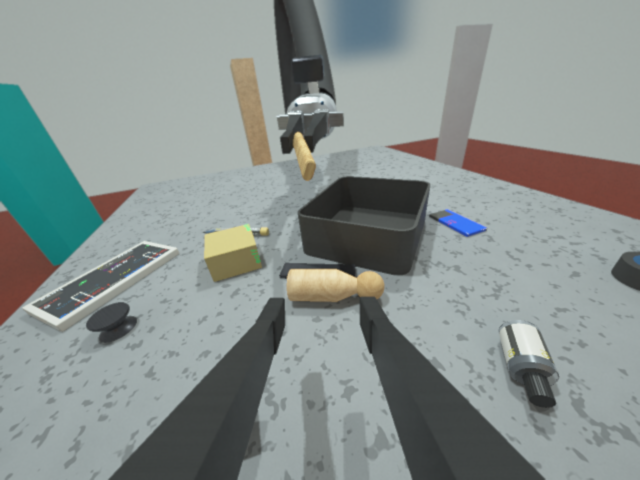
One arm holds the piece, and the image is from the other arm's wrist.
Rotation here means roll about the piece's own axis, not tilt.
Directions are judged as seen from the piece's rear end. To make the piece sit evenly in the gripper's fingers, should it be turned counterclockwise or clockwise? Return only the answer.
Clockwise
